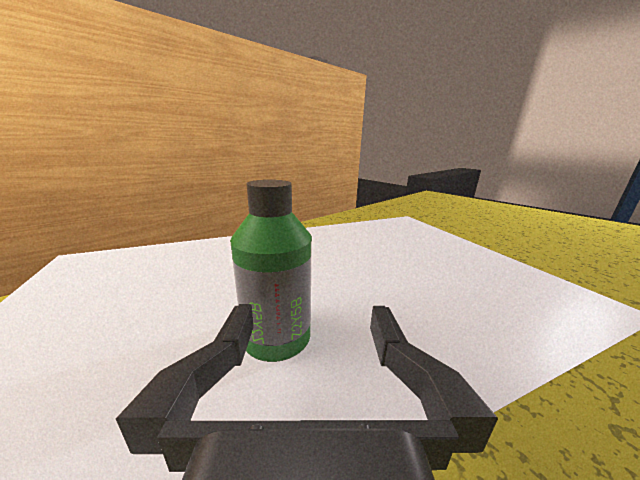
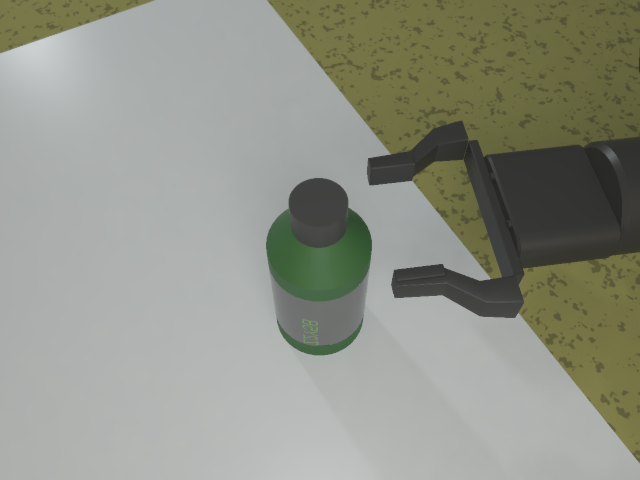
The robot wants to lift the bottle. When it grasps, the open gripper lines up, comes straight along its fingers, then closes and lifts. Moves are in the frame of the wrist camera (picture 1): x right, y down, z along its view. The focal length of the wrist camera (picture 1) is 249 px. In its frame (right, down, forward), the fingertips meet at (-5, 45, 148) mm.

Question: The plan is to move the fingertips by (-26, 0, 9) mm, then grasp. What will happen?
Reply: The fingers miss it, and close on air.
